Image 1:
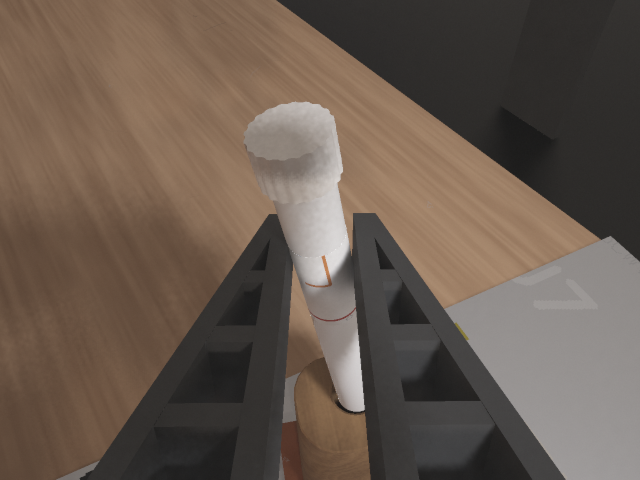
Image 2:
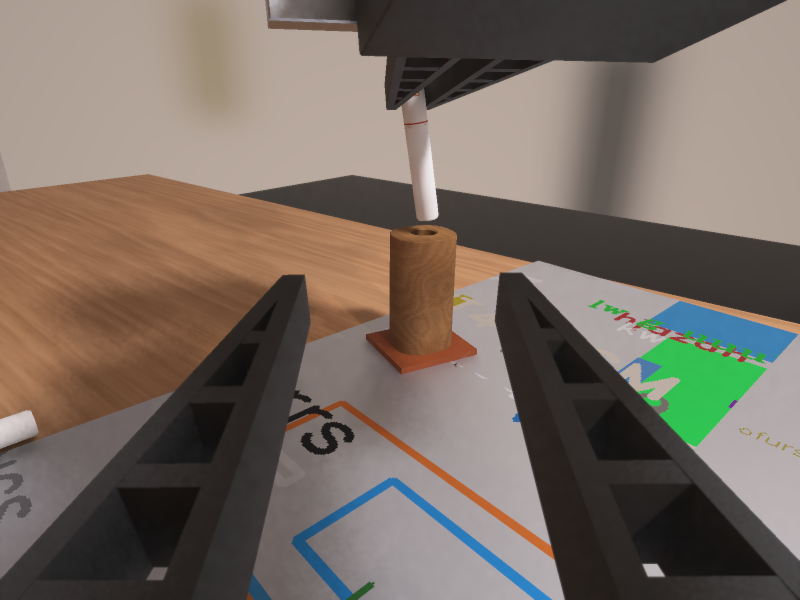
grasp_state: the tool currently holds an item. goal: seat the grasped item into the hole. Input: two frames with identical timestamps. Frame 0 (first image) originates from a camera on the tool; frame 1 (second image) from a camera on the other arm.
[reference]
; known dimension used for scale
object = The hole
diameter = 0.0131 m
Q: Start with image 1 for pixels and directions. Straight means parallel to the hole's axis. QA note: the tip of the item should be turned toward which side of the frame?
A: Left
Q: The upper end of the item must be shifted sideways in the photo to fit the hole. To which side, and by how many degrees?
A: Right, 9°
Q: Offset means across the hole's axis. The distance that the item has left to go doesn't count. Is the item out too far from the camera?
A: No
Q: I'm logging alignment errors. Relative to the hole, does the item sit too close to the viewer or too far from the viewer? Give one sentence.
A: It sits too close to the viewer.
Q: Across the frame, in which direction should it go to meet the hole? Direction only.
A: left
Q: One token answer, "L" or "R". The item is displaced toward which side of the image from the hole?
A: R
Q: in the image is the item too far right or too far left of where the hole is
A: too far right
